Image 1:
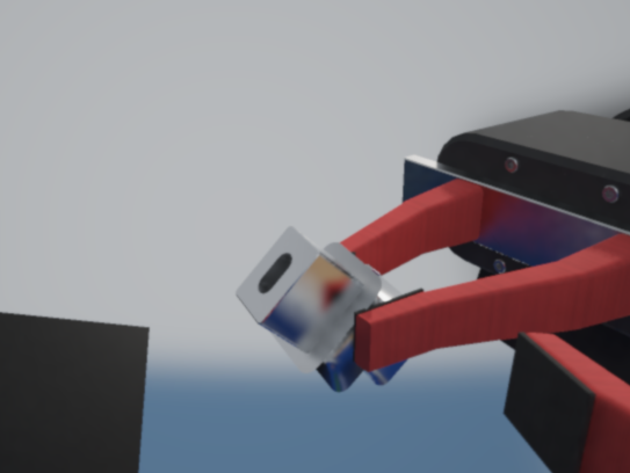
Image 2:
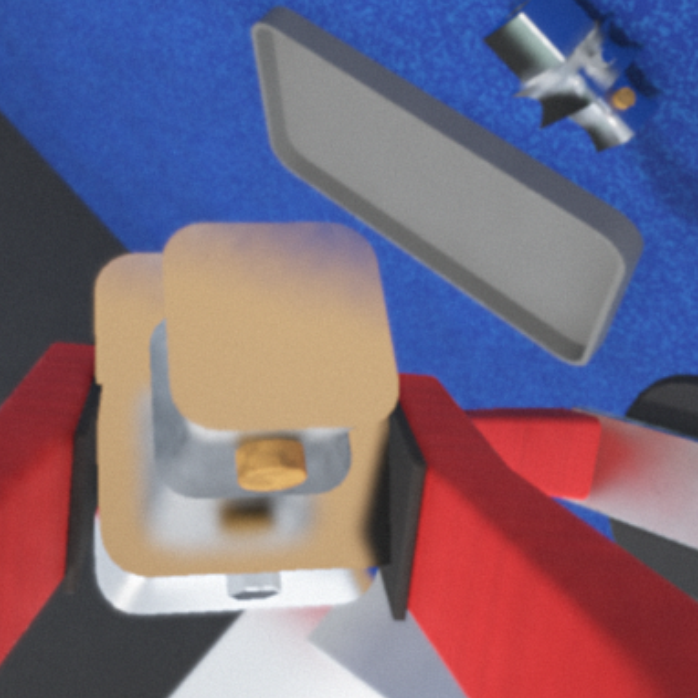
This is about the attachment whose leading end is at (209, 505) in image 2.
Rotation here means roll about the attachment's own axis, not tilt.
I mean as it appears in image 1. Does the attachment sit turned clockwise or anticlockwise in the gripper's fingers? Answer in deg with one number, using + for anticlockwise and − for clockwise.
-8
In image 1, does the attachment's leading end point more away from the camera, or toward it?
toward
